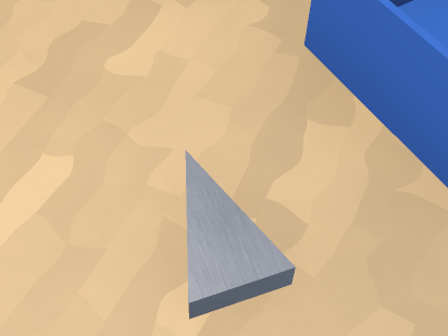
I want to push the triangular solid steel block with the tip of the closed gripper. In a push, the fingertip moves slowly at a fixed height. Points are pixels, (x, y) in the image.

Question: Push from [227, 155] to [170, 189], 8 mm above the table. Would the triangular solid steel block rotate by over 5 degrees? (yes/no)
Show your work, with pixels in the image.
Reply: In the image, it goes mostly left.
The center of mass is at [221, 244].
The push's line passes above the center of mass.
Pushing left, above the center of mass, turns it counterclockwise.
Answer: yes
